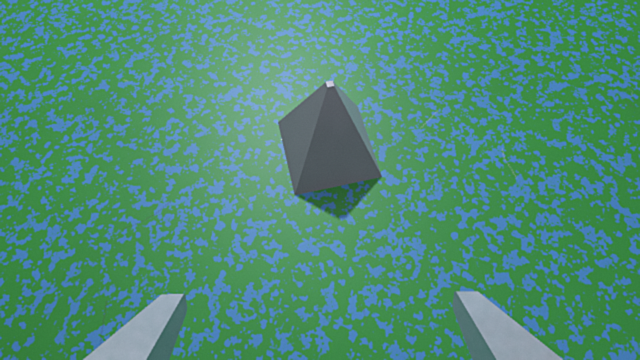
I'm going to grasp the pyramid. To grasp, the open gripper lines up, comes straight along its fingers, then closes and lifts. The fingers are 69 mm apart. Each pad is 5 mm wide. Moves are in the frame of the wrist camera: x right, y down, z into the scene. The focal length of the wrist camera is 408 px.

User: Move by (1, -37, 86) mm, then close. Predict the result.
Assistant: A finger catches its edge, and pushes it aside.

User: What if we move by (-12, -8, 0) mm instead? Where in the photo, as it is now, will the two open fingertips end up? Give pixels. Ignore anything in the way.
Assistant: (141, 270) and (408, 268)

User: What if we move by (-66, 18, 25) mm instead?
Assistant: (6, 333) and (222, 331)

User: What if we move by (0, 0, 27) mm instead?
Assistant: (213, 276) and (426, 274)

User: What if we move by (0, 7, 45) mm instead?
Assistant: (226, 284) and (413, 283)

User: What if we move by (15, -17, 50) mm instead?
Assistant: (267, 216) and (448, 214)

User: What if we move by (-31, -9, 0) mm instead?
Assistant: (66, 264) and (333, 262)

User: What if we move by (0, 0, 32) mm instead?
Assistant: (217, 272) and (422, 270)

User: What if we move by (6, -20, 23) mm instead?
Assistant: (227, 216) and (447, 214)
